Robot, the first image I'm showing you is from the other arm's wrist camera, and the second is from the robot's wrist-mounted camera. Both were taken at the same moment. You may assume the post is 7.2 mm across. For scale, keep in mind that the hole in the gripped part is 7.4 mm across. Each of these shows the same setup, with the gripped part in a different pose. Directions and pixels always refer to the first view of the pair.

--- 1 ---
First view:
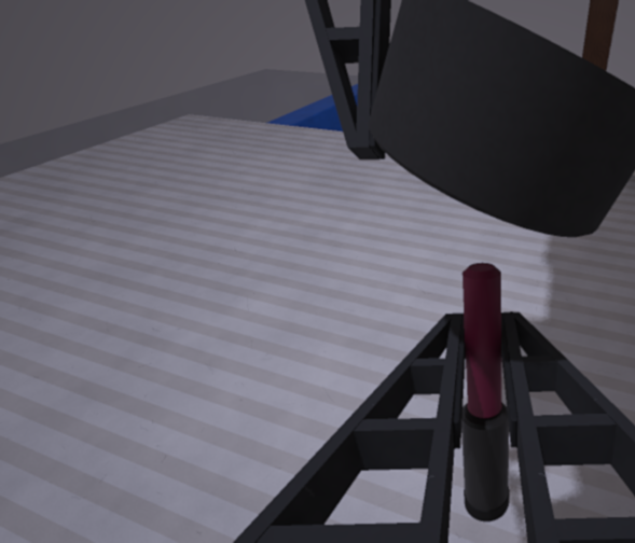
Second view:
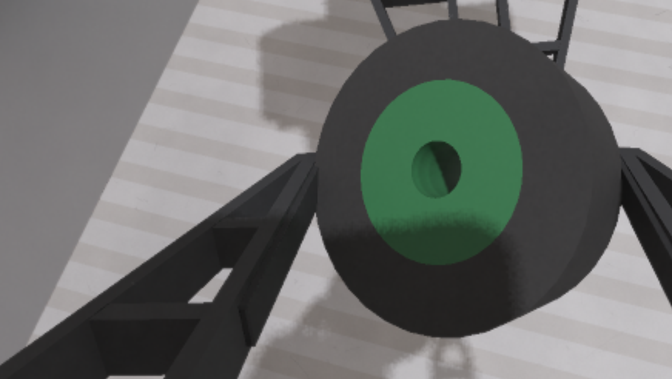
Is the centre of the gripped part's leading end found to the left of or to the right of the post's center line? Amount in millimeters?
1.5 mm right
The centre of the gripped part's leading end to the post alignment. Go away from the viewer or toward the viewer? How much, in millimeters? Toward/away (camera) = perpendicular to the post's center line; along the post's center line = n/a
0.5 mm toward
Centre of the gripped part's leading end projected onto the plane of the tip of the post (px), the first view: [489, 265]
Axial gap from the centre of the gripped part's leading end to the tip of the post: 16.6 mm

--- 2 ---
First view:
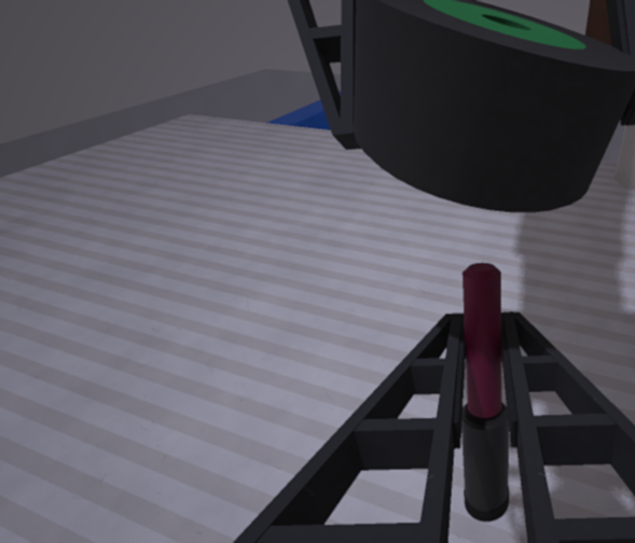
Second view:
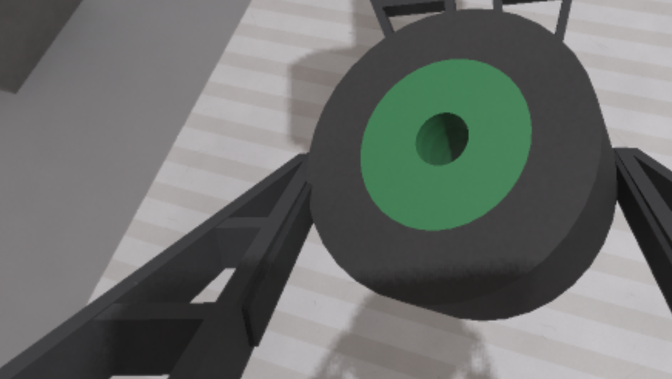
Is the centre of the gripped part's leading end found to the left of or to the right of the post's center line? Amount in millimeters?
0.4 mm left
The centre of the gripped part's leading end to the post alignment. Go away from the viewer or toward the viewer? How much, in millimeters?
4.0 mm toward
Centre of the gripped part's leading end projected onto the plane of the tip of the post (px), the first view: [479, 260]
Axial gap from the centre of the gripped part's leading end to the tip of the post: 20.1 mm

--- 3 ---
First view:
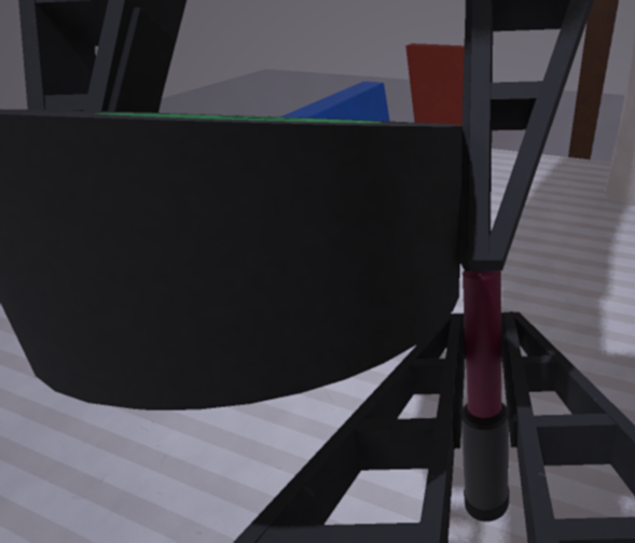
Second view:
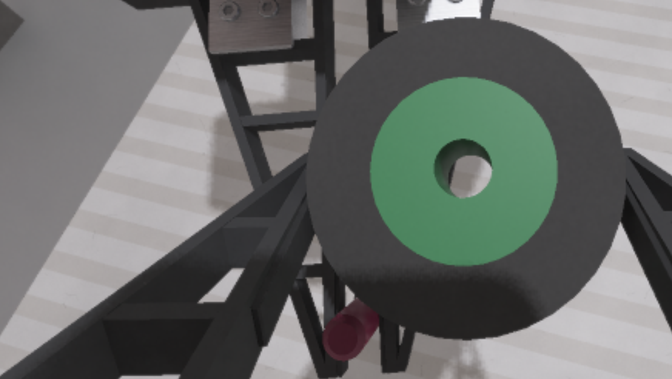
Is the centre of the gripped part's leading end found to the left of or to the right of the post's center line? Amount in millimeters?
27.4 mm left
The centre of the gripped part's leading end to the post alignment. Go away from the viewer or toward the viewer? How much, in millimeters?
18.6 mm away
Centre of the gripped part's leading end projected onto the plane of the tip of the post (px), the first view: [297, 333]
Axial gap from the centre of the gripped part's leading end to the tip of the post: 5.3 mm

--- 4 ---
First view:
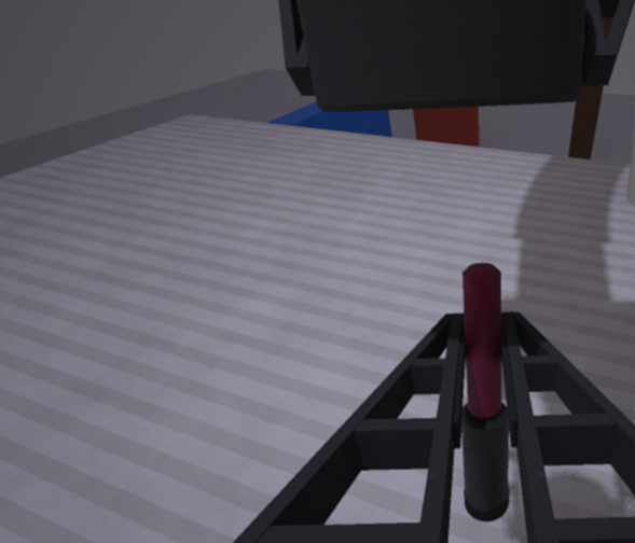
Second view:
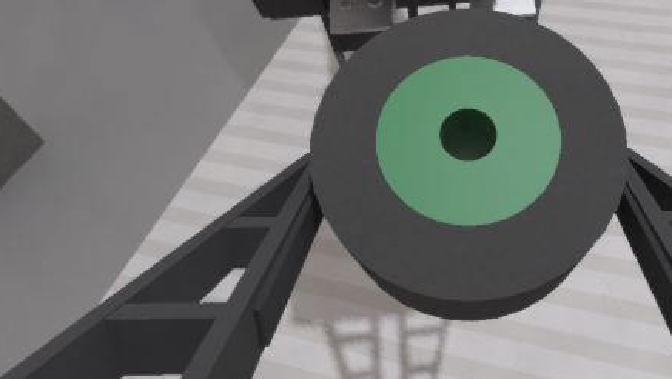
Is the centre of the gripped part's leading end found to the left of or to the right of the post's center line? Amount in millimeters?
4.2 mm left
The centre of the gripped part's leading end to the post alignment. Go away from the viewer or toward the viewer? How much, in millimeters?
1.8 mm toward
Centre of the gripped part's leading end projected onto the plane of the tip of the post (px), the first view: [458, 264]
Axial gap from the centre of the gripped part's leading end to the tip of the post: 27.1 mm

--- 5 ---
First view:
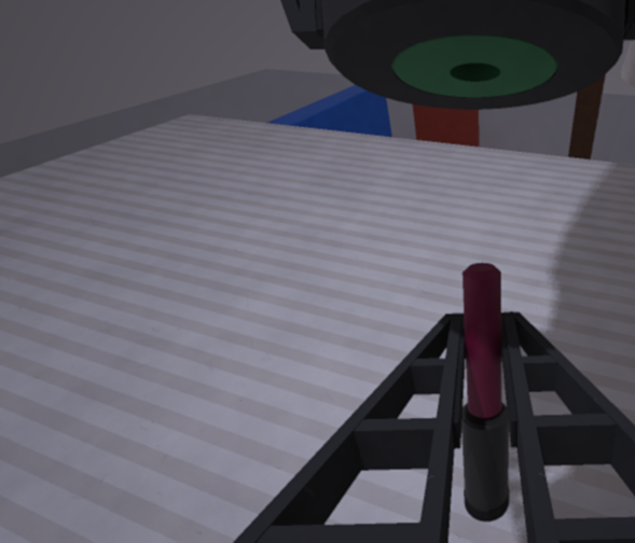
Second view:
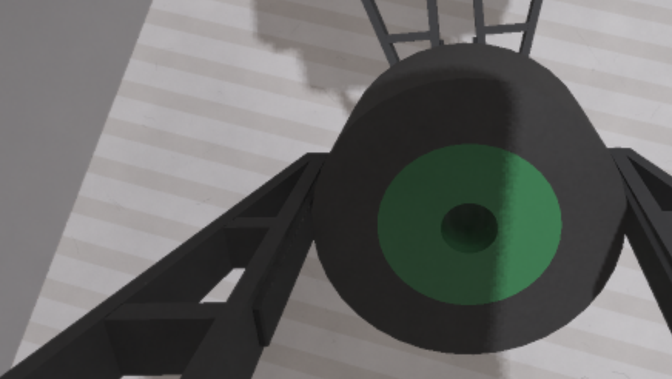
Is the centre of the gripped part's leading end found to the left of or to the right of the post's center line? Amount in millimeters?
0.3 mm left
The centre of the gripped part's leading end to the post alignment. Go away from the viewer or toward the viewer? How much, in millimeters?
3.6 mm away
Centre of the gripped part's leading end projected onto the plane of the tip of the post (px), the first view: [480, 273]
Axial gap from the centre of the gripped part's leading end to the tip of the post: 31.3 mm
